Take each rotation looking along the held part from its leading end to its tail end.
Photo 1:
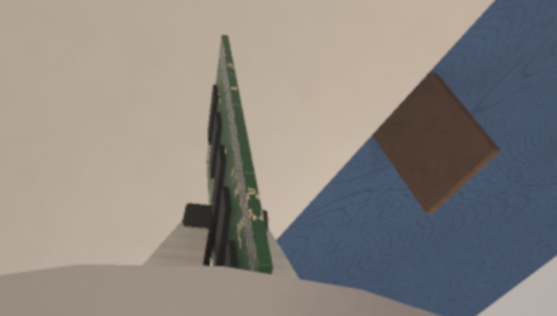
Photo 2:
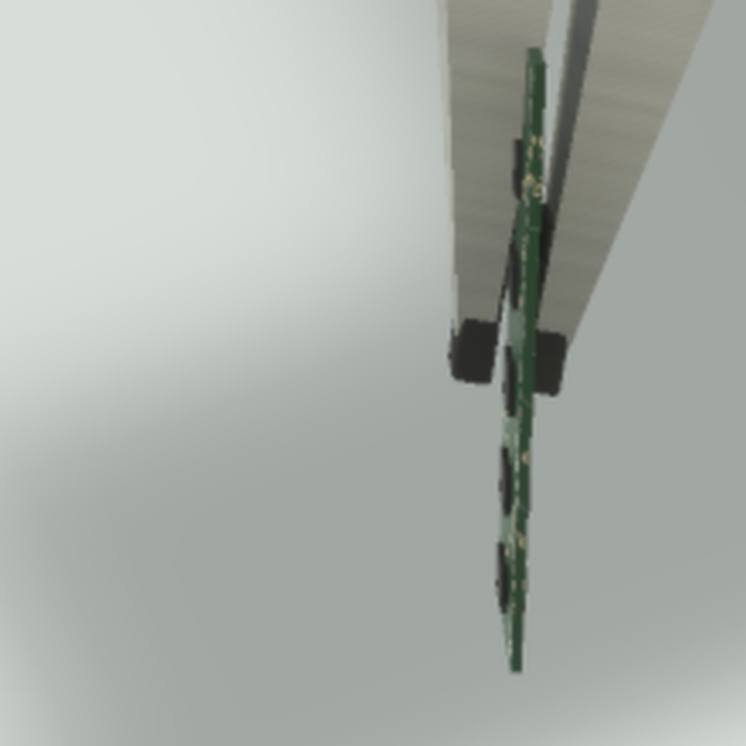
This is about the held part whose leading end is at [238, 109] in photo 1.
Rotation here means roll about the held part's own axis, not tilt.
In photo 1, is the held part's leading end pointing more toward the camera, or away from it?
Toward

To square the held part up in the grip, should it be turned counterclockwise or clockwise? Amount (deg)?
Clockwise, 6.3 degrees
